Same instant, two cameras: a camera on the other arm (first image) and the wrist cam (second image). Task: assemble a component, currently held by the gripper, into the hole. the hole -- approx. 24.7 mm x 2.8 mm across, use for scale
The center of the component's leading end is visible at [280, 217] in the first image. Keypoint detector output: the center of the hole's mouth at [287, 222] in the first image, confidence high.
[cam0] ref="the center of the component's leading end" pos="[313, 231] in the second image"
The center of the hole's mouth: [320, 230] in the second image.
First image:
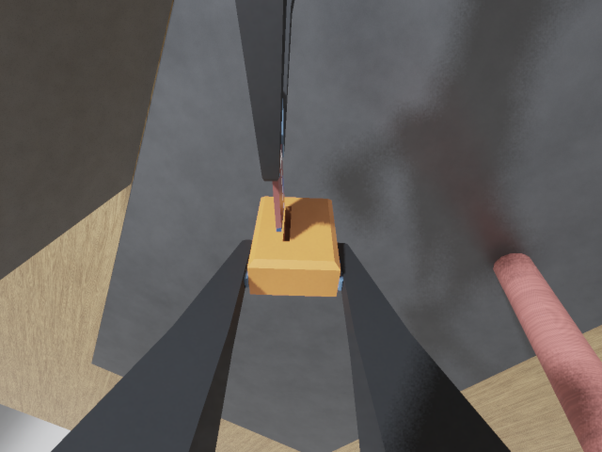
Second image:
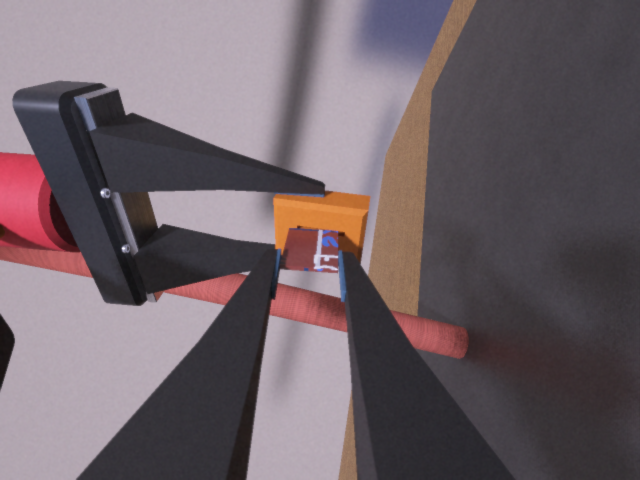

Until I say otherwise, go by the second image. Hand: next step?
Swing the component's back end 7 degrees to the left and 5 degrees away from the viewer, pivoting on its leading end. Move the component 3.3 mm to the right and 1.9 mm away from the viewer. Then push it straight in.
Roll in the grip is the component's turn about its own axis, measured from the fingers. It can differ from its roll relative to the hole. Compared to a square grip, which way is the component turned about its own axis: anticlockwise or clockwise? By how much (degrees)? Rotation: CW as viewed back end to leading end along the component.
0 degrees
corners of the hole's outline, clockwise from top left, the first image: [285, 206], [291, 206], [289, 241], [282, 241]
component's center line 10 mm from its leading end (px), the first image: [279, 195]
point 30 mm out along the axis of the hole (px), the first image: [288, 159]
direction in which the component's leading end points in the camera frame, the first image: [0.02, 0.86, 0.51]
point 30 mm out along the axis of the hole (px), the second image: [307, 267]
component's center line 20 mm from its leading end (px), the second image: [310, 253]
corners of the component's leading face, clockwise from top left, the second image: [289, 227], [338, 230], [337, 234], [289, 231]
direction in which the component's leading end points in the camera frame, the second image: [0.05, -0.52, 0.85]
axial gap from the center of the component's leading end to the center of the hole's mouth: 5.0 mm
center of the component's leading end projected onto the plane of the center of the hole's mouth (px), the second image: [315, 225]
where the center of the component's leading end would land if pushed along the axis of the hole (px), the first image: [280, 226]
